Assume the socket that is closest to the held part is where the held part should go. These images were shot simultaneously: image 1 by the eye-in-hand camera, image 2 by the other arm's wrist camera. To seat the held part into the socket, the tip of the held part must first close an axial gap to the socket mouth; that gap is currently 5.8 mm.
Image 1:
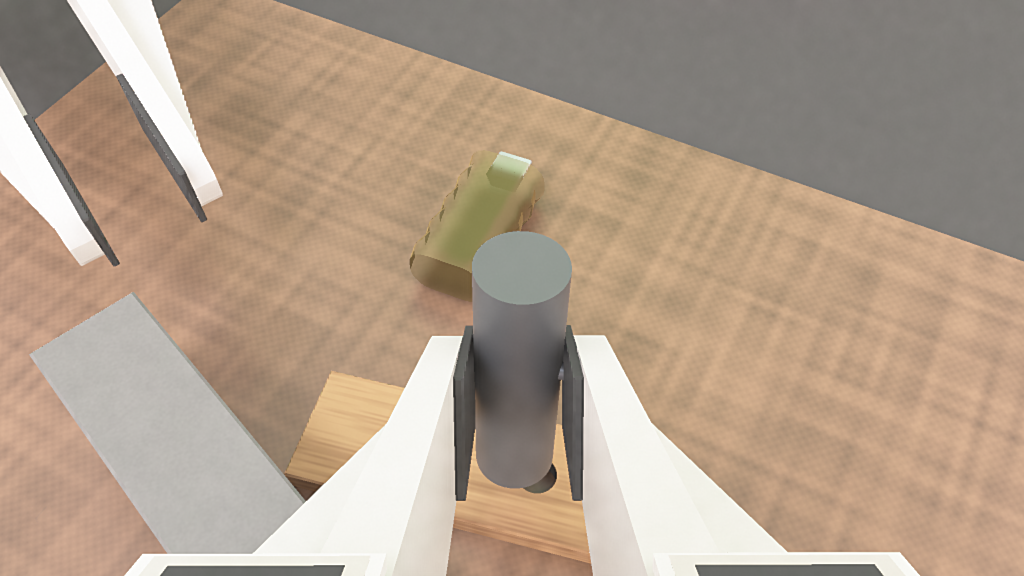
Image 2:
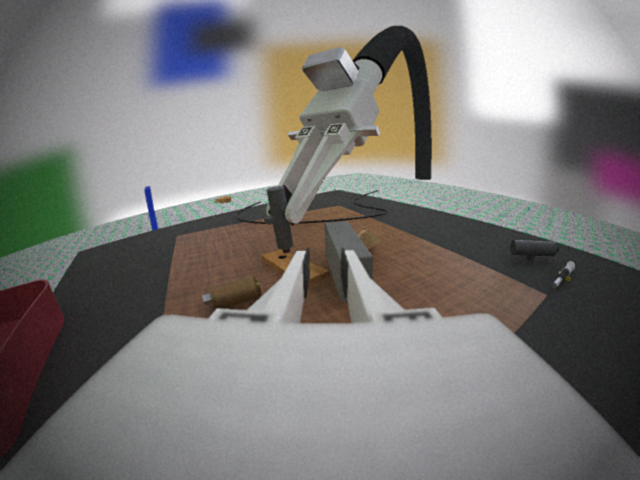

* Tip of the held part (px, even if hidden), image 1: [513, 469]
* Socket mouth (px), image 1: [536, 474]
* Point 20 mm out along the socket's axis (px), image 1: [538, 427]
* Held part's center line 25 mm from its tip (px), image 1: [516, 395]
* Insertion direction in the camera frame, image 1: [0.01, 0.60, 0.80]
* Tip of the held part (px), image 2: [286, 251]
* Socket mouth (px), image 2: [282, 257]
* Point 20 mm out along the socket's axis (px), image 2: [279, 236]
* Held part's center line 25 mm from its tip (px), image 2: [281, 225]
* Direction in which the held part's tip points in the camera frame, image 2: [0.12, 0.91, 0.39]
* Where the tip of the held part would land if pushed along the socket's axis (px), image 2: [287, 257]
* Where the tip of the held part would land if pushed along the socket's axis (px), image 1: [514, 482]
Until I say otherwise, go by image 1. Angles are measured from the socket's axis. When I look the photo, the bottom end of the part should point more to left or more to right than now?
right
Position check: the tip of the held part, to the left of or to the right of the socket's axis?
Left
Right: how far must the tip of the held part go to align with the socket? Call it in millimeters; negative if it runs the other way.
5
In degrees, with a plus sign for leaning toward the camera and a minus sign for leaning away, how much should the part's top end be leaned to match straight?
+4.7°
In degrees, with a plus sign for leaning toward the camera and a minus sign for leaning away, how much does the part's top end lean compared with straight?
-4.7°
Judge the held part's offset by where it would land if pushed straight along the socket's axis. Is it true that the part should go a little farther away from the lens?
Yes
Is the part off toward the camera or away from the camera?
toward the camera
